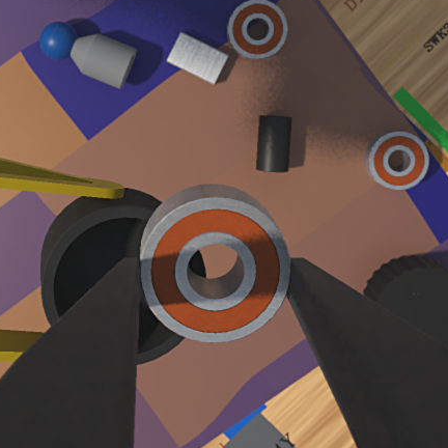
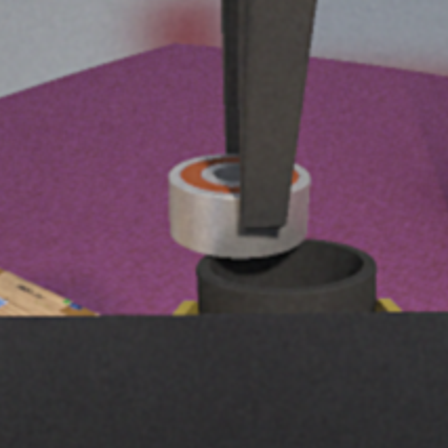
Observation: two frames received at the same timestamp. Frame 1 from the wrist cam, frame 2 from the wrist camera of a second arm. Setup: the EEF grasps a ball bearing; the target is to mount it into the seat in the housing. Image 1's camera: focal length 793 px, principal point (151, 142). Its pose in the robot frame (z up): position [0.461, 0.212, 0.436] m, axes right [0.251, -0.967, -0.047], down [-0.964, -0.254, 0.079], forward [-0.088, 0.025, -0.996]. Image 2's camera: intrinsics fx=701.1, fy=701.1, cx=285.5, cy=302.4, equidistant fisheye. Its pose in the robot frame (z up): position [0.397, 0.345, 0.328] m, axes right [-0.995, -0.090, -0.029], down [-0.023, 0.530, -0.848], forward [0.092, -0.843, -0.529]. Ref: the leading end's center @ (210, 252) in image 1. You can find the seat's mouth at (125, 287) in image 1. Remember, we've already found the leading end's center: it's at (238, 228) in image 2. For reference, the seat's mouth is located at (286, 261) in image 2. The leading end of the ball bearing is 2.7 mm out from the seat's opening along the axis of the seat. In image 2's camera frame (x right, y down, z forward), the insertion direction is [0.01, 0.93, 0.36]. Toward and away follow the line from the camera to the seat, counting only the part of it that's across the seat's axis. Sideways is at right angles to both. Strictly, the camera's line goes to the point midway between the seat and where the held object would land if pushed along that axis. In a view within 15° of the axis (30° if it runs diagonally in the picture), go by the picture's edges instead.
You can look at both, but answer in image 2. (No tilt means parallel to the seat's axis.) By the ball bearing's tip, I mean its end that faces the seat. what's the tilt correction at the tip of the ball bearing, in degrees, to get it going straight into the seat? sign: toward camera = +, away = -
+8°

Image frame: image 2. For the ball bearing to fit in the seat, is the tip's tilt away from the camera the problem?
Yes

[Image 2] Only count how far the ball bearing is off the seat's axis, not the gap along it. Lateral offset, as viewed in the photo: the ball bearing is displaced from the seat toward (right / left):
Left

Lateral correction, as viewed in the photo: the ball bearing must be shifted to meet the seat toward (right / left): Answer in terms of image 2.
Right

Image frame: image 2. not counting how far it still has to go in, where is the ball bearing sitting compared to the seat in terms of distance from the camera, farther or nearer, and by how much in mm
farther, 18.4 mm

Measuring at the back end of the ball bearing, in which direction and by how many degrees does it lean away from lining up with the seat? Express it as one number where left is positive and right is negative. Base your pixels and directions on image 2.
-3°

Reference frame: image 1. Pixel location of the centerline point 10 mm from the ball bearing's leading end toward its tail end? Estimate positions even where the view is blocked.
(214, 266)

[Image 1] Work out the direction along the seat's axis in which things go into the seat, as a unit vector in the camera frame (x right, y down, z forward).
[-0.14, -0.13, 0.98]

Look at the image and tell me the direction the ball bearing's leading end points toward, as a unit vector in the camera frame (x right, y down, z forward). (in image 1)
[0.00, -0.16, 0.99]

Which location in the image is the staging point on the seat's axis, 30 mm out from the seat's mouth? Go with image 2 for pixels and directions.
(284, 121)

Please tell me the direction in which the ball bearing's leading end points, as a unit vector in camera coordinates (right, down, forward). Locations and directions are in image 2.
[-0.04, 0.88, 0.48]

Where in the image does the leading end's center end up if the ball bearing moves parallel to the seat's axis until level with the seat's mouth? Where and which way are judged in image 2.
(238, 239)

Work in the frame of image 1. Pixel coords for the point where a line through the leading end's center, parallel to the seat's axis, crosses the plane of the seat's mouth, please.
(208, 249)
